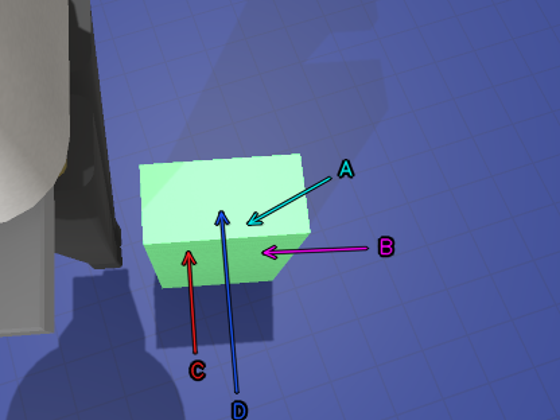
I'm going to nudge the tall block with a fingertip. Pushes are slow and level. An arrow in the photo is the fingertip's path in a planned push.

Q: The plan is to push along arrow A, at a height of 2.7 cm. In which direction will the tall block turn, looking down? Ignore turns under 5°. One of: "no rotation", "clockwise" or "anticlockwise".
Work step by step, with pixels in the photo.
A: The push goes from (329, 178) to (249, 223).
In the photo, it goes mostly left.
The center of mass is at (218, 233). Projected to the push's height, it's at (217, 241).
The push's line passes through the center of mass.
Pushing left, through the center of mass, slides it with almost no turn.
Answer: no rotation
